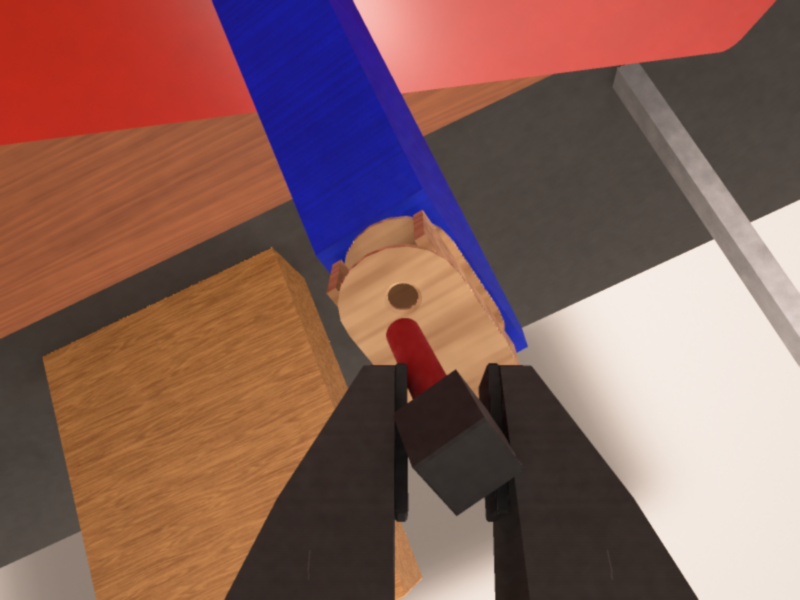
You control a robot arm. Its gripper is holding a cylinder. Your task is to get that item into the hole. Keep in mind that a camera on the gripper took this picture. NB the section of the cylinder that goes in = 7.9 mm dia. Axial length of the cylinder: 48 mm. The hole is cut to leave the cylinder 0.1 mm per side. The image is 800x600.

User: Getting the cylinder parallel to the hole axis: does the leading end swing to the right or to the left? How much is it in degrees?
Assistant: right, 12°

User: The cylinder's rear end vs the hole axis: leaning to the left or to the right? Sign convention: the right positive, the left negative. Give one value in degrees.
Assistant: 12

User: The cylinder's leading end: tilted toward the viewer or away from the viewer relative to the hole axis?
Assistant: away

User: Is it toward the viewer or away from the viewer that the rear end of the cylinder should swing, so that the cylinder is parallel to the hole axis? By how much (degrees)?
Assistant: away, 6°
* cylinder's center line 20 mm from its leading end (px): (425, 379)

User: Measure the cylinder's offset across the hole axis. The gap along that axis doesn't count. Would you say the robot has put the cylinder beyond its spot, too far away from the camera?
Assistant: No

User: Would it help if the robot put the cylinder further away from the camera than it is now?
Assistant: Yes
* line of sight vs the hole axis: 29°
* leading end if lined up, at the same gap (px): (403, 350)
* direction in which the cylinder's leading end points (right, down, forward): [-0.22, -0.40, 0.89]
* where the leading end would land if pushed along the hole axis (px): (402, 283)
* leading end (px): (403, 333)
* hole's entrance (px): (403, 298)
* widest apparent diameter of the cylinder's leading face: 35 px
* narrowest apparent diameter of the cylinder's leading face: 30 px
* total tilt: 14°
